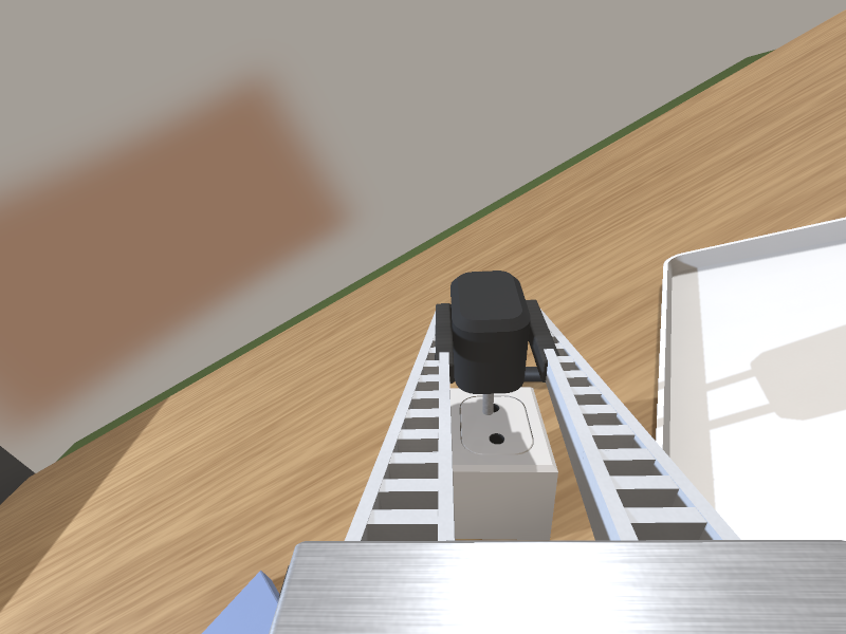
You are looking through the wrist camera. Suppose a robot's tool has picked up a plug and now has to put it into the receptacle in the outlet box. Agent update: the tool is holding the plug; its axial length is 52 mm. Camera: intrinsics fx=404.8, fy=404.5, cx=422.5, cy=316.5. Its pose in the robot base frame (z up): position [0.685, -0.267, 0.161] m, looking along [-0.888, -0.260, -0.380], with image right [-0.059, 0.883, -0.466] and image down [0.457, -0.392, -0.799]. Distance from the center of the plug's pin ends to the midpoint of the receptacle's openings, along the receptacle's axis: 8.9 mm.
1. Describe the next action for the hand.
Tilt the plug's rear end 9° further from the camera, pivoting on its leading end. Move the plug 4 mm to the right and 7 mm nearer to the camera. Then push it straight in.
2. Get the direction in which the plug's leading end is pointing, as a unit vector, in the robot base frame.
[-0.17, -0.40, -0.90]
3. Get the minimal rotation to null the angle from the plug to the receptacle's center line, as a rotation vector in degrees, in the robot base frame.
[0, -9, 4]
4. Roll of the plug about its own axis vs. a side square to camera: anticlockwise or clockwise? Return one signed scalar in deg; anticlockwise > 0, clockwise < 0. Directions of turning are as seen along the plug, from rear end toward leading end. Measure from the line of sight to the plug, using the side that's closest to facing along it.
6
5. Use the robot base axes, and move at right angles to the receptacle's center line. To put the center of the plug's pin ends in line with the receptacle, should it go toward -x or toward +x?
+x
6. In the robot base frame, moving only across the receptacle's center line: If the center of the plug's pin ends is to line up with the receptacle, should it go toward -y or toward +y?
+y
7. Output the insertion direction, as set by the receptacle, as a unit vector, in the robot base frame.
[0.00, -0.41, -0.91]
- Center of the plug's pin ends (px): (485, 394)
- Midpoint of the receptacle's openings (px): (494, 422)
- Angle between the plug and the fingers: 85°
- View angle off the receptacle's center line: 48°
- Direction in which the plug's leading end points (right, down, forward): [0.08, 0.80, 0.59]
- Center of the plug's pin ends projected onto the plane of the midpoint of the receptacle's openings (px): (485, 411)
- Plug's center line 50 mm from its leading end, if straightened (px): (486, 287)
